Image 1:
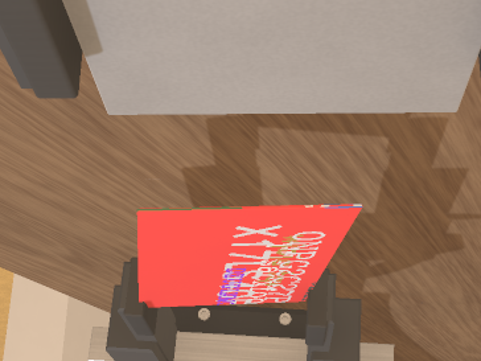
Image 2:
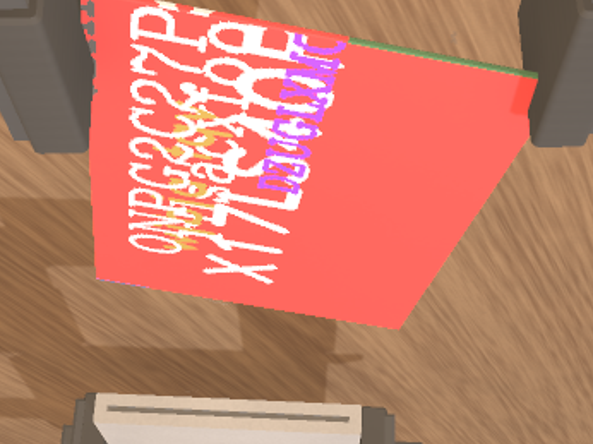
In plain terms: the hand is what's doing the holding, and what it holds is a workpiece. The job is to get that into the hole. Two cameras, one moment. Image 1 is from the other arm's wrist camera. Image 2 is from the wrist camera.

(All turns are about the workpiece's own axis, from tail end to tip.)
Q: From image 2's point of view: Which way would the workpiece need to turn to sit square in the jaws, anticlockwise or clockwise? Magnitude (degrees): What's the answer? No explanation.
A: anticlockwise, 8°
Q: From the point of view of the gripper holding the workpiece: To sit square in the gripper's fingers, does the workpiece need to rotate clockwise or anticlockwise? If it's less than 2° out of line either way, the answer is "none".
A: anticlockwise
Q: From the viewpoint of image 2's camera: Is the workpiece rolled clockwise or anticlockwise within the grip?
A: clockwise
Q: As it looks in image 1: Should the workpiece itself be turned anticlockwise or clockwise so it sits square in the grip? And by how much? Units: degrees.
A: clockwise, 8°
